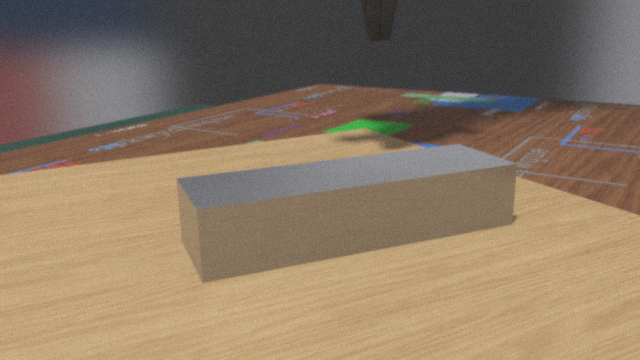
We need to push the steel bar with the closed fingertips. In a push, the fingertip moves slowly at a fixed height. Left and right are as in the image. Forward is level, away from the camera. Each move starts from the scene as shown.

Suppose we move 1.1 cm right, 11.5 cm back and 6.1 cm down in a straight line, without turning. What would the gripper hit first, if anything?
The steel bar

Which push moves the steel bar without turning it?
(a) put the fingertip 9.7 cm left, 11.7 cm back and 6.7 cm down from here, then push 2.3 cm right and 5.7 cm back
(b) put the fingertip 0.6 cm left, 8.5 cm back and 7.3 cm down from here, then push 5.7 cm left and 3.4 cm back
(b)

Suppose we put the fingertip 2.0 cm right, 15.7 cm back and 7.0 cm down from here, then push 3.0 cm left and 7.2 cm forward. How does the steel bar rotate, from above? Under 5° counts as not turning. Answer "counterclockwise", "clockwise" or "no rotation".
counterclockwise

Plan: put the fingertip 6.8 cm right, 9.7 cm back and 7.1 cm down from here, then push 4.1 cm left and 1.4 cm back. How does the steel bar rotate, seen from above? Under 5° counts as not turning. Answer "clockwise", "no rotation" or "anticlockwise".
no rotation

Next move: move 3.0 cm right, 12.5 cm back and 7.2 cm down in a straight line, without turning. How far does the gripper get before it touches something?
About 10.2 cm

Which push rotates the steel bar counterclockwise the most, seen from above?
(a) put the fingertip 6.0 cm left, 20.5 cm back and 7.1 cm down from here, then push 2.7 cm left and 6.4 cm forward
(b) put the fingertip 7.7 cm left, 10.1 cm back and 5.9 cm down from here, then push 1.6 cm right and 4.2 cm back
(b)

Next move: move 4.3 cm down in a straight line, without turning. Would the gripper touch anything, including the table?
No.
